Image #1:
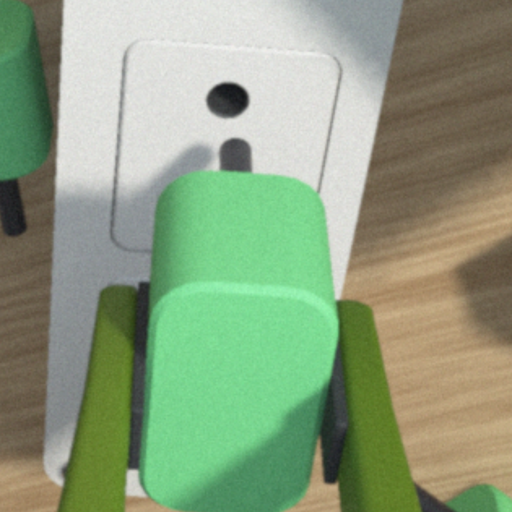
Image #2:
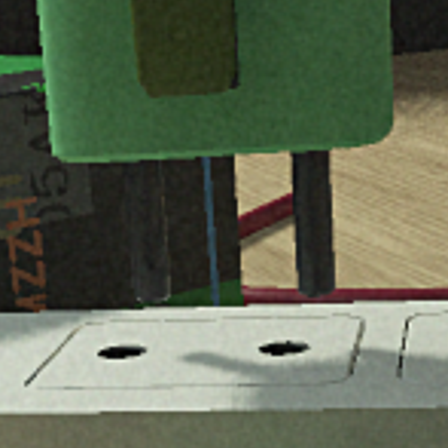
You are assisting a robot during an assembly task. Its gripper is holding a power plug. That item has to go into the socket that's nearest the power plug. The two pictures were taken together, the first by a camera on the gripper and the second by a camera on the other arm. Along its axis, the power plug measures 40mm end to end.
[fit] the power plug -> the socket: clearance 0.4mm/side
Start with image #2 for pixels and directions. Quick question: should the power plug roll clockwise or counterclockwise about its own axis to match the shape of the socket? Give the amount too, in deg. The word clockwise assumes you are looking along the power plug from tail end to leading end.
Clockwise, 1°
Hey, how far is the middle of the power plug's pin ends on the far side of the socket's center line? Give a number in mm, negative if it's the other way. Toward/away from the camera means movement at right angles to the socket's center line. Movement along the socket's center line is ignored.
0.8
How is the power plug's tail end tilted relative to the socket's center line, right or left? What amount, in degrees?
0°
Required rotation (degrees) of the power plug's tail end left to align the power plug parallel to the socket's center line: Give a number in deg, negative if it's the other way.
0
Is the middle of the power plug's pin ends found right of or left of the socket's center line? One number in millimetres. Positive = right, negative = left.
4.1
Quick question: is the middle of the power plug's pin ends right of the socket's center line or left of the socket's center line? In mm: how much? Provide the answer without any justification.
Right, 4.1 mm
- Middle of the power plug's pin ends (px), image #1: (228, 205)
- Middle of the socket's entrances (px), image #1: (220, 157)
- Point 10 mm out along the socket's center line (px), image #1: (220, 200)
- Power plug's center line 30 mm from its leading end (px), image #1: (231, 353)
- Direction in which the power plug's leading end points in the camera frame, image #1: [0.07, -0.61, 0.79]
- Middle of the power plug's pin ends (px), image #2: (234, 296)
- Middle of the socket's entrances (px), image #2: (202, 350)
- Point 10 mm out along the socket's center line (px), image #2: (196, 265)
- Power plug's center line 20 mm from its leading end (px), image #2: (222, 120)
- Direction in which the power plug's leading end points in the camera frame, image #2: [0.08, 0.96, 0.28]
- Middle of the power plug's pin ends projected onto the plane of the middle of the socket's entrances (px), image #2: (237, 345)
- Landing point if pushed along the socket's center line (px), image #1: (228, 181)
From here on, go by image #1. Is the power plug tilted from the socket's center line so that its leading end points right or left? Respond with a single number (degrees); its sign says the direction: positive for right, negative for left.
0
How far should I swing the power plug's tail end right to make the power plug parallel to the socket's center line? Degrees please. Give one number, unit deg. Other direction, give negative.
0
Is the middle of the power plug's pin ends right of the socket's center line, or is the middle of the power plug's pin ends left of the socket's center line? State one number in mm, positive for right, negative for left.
1.0
